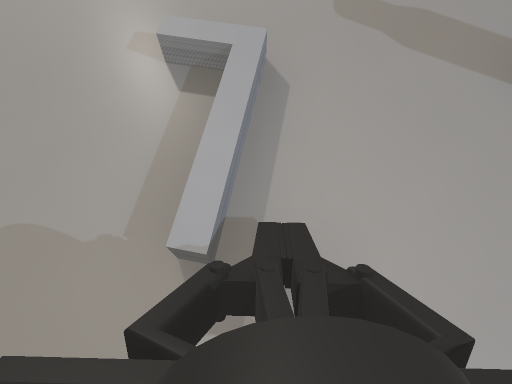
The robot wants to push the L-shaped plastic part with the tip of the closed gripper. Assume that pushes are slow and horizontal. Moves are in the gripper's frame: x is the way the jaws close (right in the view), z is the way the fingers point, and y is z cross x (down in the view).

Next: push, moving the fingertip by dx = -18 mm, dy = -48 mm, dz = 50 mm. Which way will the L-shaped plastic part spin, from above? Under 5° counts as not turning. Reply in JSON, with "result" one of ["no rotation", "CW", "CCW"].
{"result": "no rotation"}
